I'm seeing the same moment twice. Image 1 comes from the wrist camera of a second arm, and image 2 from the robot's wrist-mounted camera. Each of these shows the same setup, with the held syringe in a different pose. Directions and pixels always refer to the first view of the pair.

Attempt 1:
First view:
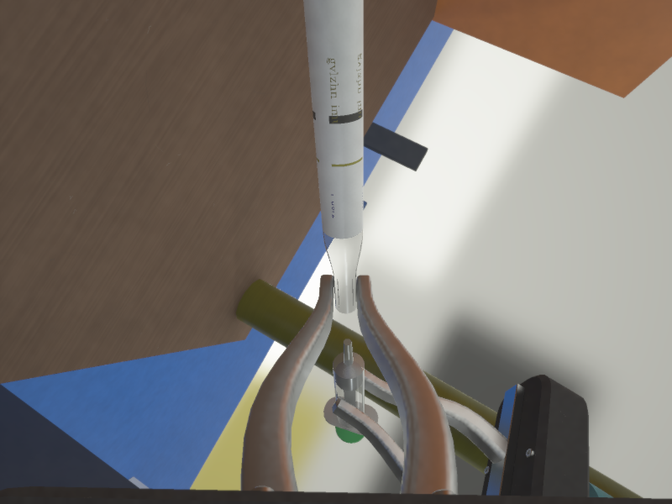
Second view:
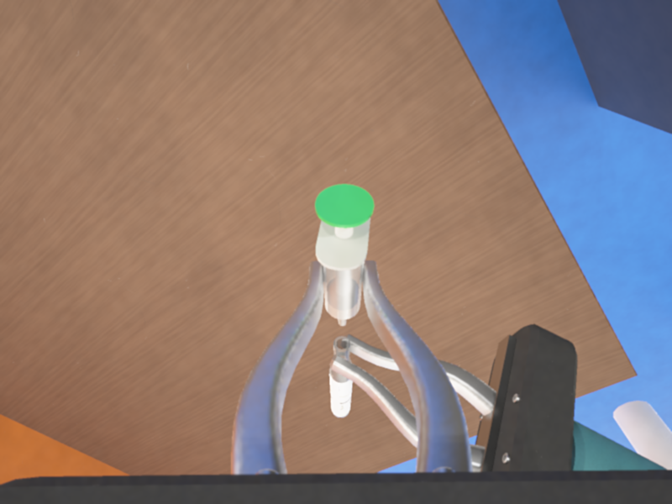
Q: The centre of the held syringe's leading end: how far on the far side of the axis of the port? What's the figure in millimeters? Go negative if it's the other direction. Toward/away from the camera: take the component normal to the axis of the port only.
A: 0
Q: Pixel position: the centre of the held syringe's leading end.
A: (347, 342)
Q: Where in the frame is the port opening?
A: (346, 305)

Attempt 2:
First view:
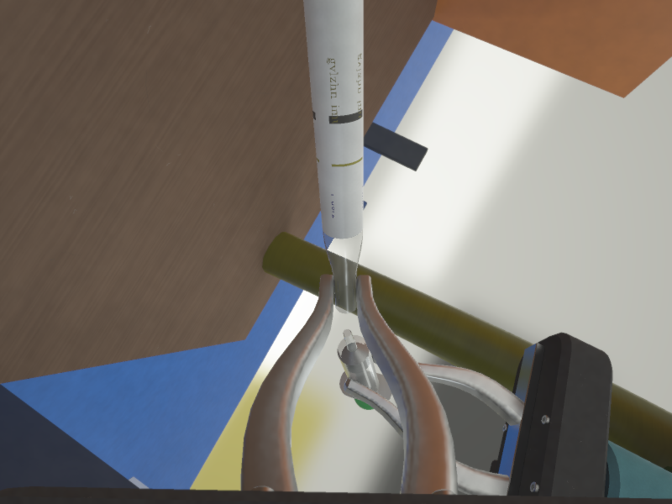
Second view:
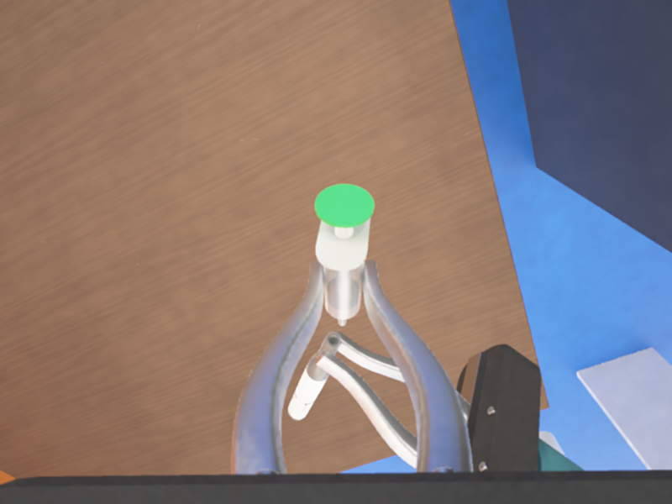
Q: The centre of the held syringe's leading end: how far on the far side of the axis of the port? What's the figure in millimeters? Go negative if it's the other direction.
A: 0
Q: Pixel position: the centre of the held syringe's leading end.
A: (347, 332)
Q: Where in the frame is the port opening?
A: (346, 305)

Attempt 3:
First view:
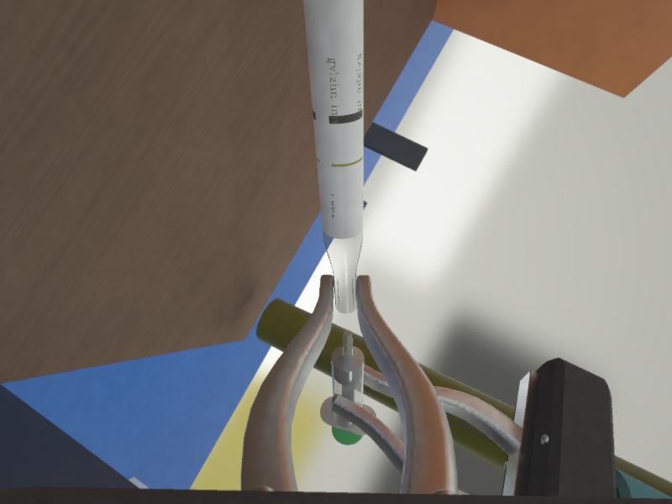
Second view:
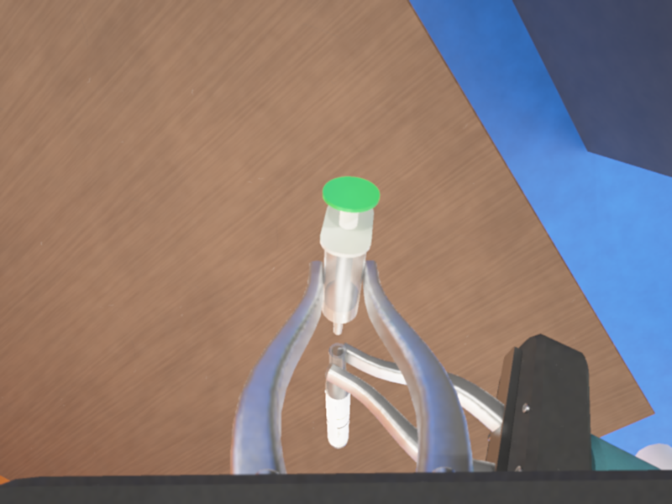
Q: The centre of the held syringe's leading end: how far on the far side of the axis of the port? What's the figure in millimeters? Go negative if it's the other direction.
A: 0
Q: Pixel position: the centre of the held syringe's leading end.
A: (347, 332)
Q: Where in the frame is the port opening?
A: (346, 305)

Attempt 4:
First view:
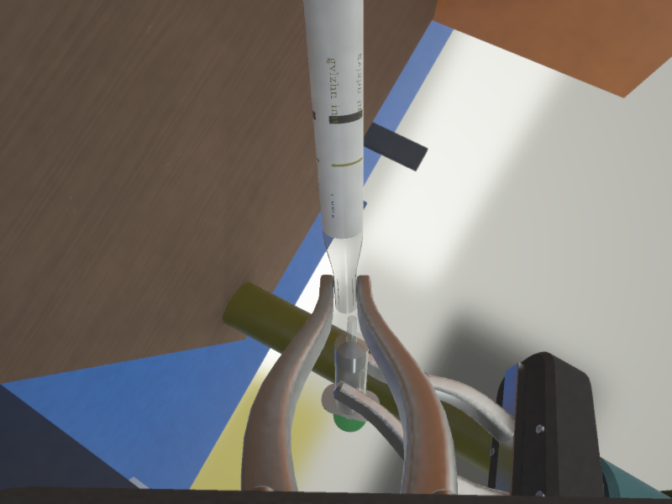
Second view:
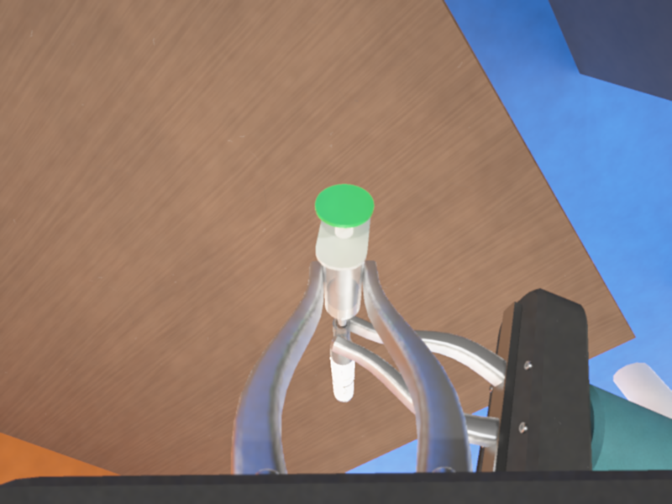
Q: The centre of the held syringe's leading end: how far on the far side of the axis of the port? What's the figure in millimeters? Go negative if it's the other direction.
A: -2
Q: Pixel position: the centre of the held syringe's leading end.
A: (352, 318)
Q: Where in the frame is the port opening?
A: (346, 305)

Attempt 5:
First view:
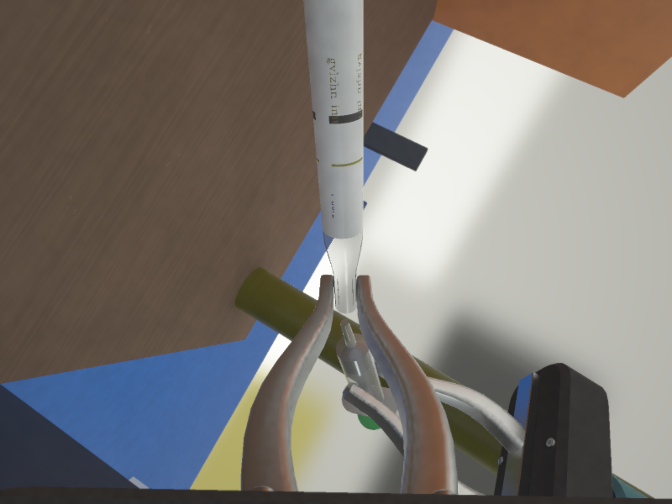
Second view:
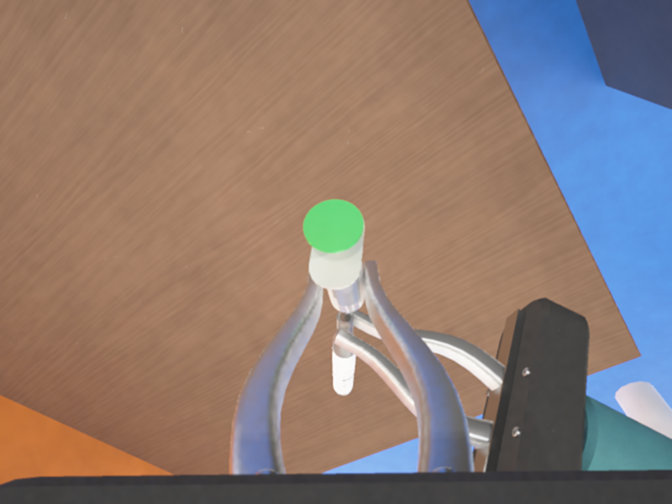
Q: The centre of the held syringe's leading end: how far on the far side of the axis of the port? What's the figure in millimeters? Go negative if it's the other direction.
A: -2
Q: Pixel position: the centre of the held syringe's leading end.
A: (344, 322)
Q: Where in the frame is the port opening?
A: (346, 305)

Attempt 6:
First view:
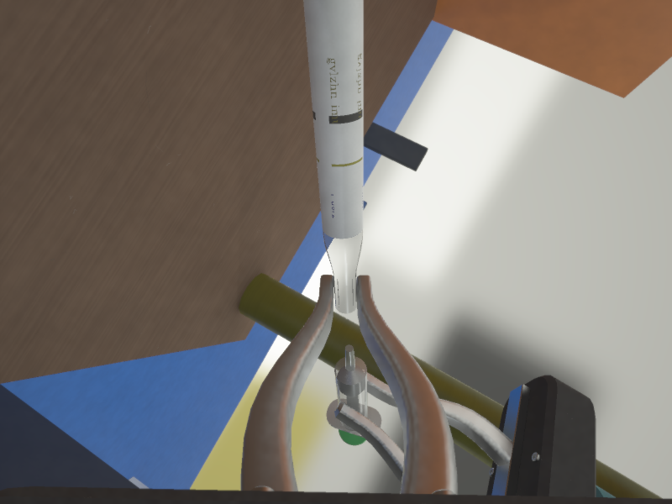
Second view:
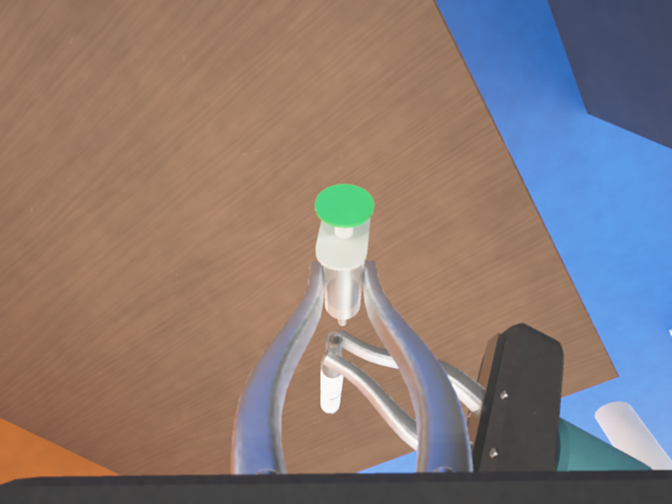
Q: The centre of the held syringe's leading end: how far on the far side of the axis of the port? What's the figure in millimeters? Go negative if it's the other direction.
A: -4
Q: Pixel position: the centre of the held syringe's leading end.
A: (349, 348)
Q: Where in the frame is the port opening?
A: (346, 305)
